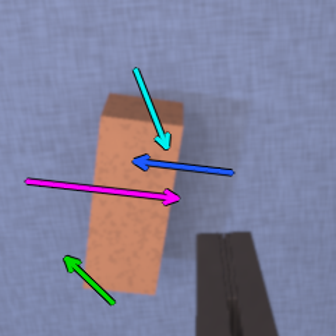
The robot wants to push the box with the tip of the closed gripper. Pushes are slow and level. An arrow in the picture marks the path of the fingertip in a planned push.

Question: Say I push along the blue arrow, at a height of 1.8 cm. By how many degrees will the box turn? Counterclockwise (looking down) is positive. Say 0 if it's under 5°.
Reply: 26
